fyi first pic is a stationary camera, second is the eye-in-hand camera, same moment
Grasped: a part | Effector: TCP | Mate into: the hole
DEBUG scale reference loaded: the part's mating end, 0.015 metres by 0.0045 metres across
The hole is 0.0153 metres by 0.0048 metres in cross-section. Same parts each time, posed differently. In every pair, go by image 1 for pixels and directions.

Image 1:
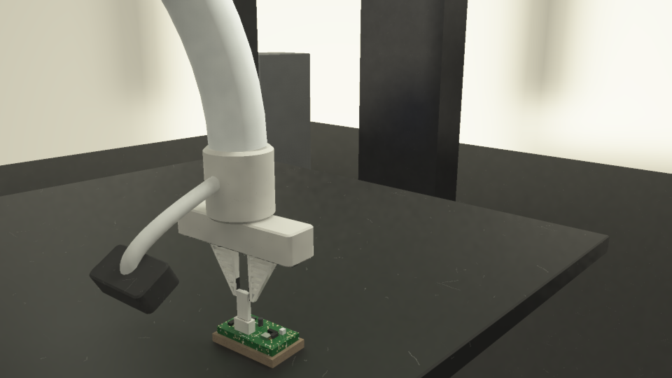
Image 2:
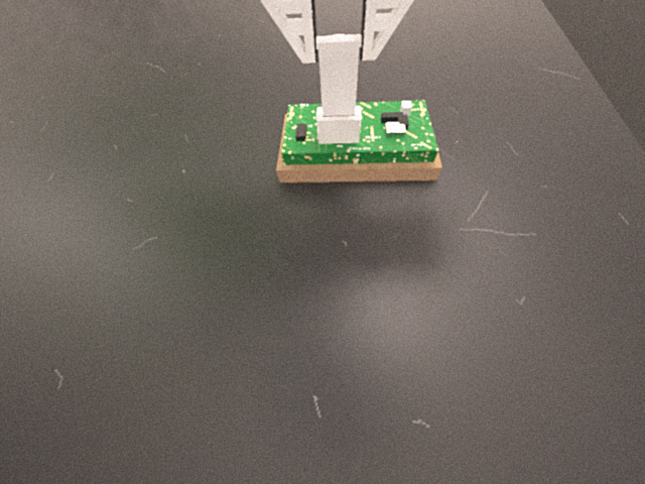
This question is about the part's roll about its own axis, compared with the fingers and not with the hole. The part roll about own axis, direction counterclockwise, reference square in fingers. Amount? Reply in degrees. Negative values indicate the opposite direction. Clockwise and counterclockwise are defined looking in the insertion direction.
0
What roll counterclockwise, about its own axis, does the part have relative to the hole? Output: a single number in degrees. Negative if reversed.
0
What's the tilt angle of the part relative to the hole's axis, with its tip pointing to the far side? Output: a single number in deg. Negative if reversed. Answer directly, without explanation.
0
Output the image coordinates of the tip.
[244, 318]
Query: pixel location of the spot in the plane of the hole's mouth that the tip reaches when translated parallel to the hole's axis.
[244, 318]
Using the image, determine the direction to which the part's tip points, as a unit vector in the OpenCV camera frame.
[0.00, 0.96, 0.26]
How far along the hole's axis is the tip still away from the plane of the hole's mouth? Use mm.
0.1 mm

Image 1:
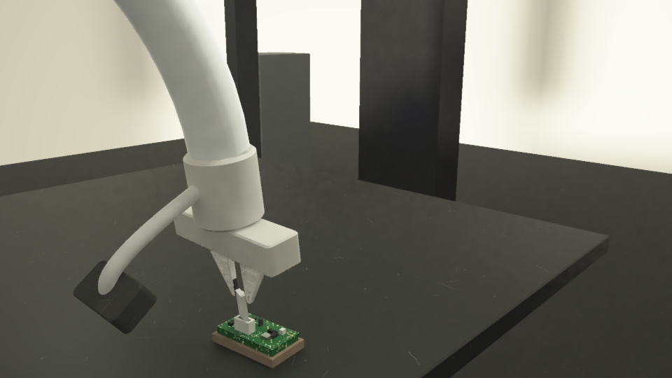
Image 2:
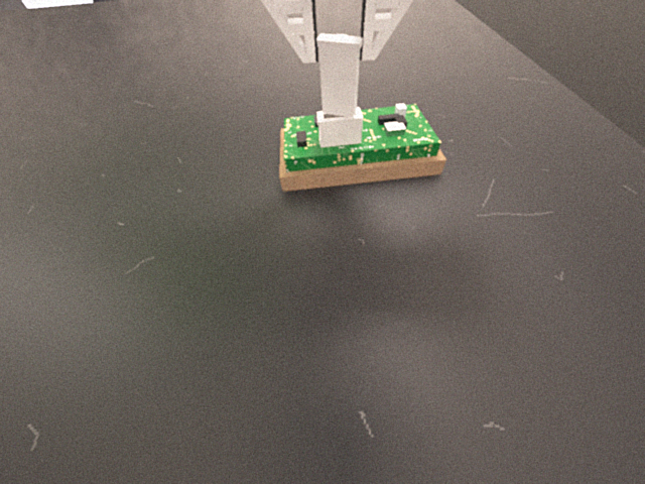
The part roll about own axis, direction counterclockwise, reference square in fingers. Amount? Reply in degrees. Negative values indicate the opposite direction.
-16
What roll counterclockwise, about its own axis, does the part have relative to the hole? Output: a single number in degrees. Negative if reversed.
-23
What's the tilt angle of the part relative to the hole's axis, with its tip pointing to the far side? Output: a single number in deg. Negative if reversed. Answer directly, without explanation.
5
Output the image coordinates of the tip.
[244, 317]
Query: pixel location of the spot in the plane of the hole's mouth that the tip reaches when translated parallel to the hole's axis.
[244, 318]
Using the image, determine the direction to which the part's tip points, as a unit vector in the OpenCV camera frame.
[0.07, 0.93, 0.37]
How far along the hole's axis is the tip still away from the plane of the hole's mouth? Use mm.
0.8 mm

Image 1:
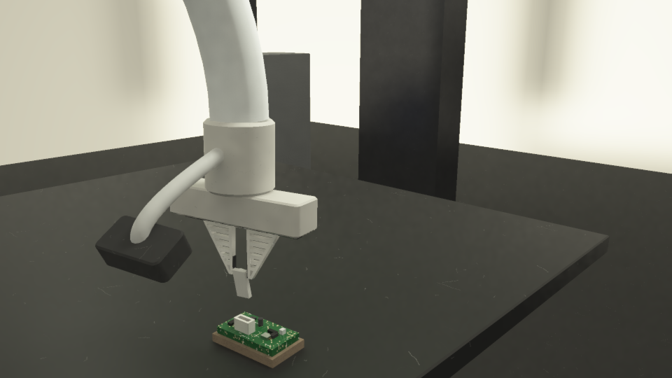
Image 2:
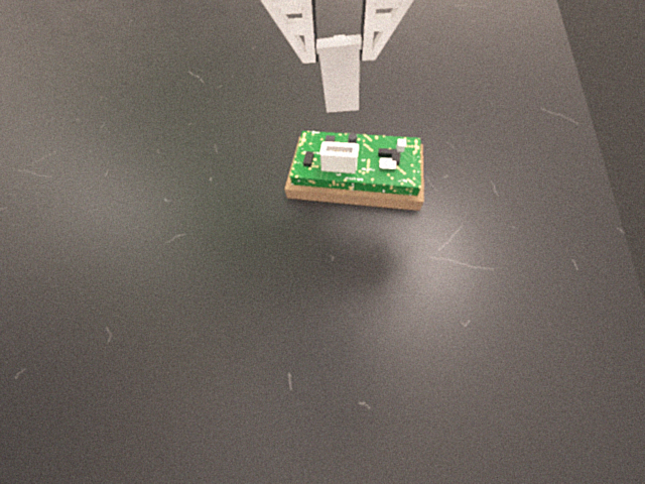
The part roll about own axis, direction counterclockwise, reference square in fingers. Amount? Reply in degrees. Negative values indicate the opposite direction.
-1
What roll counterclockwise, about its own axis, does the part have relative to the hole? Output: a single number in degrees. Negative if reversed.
6
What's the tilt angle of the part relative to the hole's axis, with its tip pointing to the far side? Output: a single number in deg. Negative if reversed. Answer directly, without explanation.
4
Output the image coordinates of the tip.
[244, 296]
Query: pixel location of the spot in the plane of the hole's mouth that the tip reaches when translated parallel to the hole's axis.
[245, 319]
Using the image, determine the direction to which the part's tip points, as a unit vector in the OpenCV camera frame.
[0.11, 0.93, 0.34]
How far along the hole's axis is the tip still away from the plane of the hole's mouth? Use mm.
25.1 mm

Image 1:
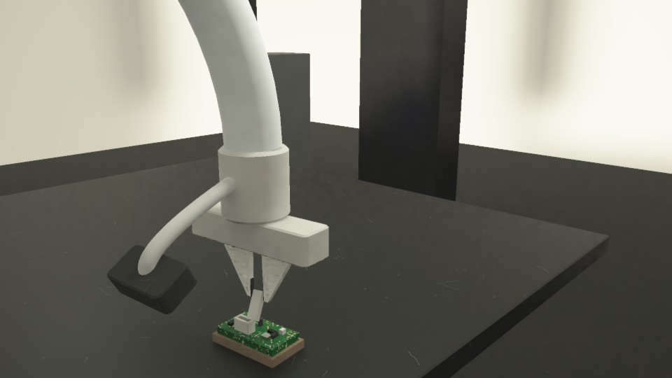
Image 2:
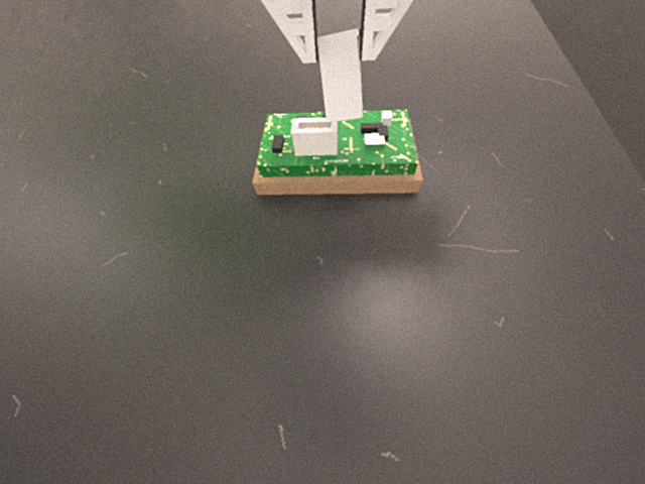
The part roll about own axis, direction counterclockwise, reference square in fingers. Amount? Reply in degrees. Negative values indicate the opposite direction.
-13
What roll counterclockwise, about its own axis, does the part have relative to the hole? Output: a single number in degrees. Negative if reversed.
-11
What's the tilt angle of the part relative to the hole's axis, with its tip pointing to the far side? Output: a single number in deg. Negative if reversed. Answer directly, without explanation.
-25
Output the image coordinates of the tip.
[252, 320]
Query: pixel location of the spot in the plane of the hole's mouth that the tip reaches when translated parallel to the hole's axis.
[252, 323]
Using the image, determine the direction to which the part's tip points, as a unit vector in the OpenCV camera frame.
[-0.21, 0.96, -0.21]
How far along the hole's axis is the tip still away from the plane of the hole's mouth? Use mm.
3.5 mm

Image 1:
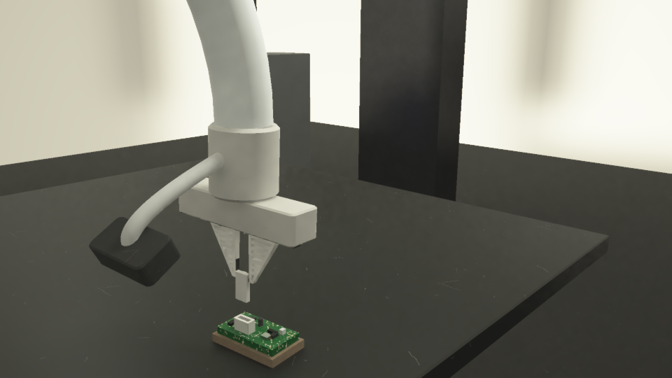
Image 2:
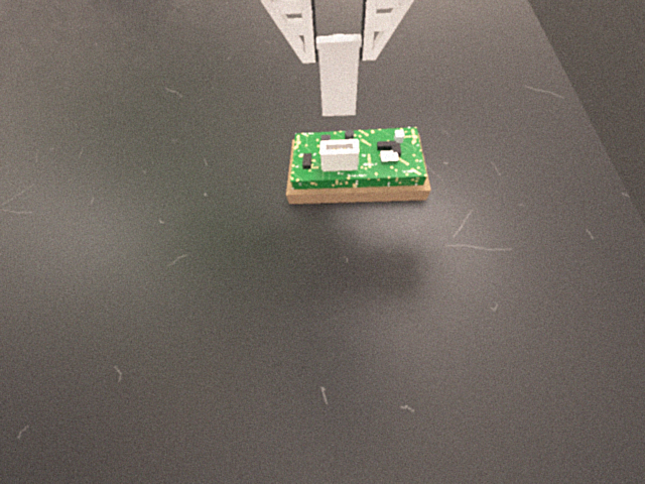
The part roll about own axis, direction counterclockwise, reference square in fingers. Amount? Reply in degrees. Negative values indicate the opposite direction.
1
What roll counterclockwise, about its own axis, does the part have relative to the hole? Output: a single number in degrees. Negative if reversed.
1
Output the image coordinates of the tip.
[242, 300]
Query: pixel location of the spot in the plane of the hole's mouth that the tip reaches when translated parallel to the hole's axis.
[243, 319]
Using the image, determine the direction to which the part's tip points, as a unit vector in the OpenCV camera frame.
[-0.04, 0.97, 0.26]
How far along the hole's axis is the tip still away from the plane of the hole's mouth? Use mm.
21.2 mm

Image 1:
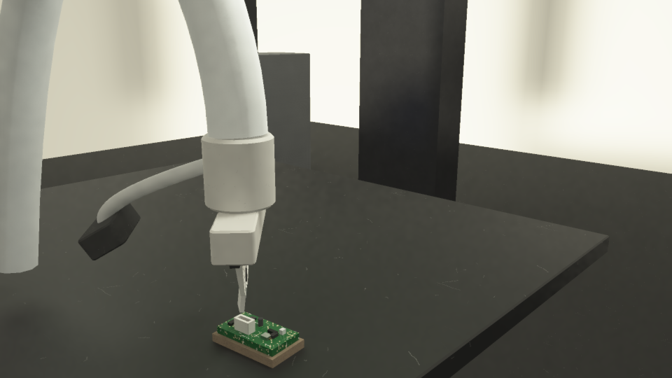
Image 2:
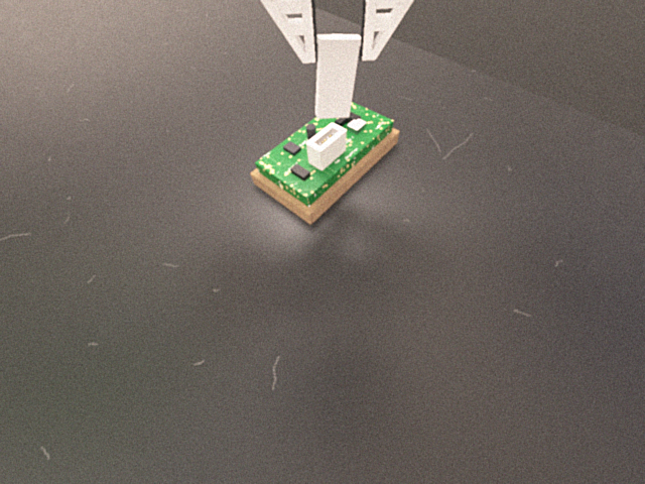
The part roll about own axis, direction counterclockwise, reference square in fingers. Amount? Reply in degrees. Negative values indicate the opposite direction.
14
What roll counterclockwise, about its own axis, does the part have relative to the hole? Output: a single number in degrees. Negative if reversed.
-36
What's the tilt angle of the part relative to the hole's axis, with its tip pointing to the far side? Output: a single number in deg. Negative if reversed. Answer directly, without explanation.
7
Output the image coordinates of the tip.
[240, 308]
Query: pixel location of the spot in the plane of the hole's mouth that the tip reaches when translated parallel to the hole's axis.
[241, 320]
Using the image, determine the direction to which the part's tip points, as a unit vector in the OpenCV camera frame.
[-0.14, 0.92, 0.36]
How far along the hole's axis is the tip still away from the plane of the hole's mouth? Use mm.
13.1 mm
